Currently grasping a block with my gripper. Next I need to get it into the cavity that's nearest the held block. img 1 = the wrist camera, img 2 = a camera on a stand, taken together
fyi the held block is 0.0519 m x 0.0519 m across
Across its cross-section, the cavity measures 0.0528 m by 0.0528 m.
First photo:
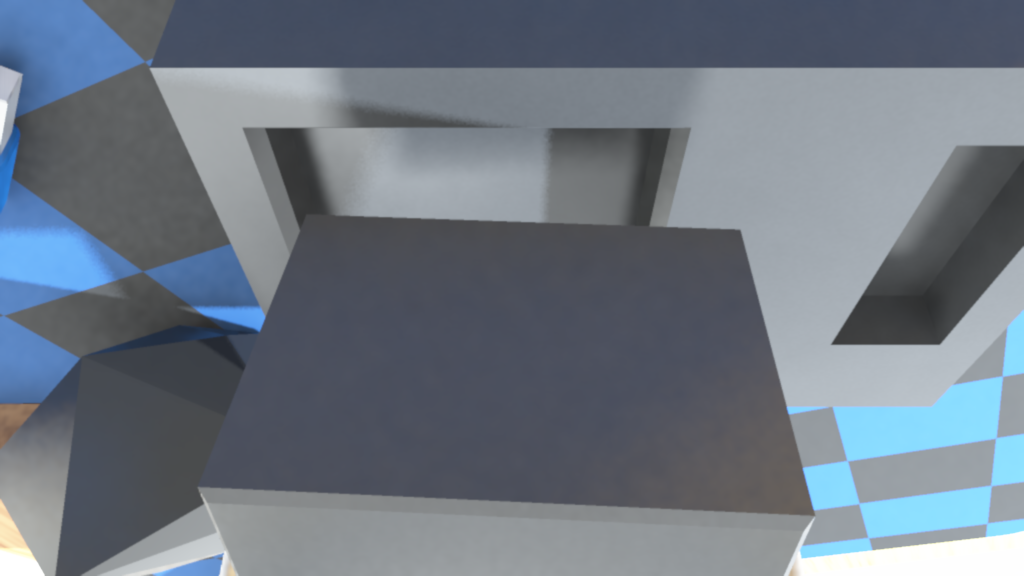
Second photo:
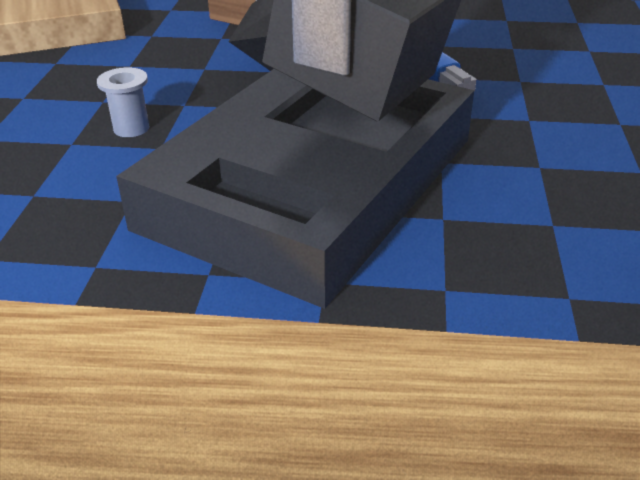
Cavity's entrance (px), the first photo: (475, 261)
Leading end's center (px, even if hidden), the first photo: (519, 364)
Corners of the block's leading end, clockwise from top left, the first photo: (317, 216), (730, 230), (672, 476), (364, 462)
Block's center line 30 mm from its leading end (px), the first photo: (507, 557)
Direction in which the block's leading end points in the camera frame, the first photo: [0.05, -0.67, 0.74]
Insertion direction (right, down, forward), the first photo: [0.00, -0.82, 0.57]
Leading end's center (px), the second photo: (351, 70)
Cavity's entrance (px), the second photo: (357, 104)
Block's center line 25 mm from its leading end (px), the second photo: (367, 12)
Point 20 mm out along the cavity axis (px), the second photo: (358, 60)
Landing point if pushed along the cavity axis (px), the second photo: (350, 111)
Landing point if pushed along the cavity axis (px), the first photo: (518, 260)
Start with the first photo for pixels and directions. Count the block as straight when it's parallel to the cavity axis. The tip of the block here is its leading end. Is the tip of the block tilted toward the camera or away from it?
away
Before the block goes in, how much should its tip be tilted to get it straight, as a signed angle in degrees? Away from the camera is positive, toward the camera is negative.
-13°
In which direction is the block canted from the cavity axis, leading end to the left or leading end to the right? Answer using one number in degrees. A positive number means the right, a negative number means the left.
3
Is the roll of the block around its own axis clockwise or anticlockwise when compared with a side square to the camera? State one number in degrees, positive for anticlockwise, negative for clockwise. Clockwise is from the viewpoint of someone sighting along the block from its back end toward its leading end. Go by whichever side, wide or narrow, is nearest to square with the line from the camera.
2
